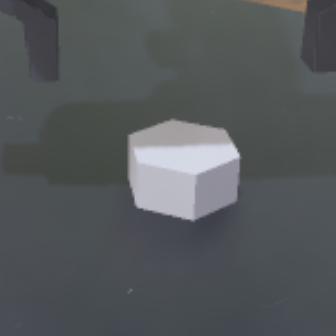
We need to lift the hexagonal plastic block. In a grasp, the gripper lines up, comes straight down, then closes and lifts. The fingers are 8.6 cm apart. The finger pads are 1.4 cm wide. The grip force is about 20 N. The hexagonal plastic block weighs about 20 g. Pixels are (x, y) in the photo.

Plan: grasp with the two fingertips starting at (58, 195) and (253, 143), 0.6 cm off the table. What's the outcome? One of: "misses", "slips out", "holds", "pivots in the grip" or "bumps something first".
holds
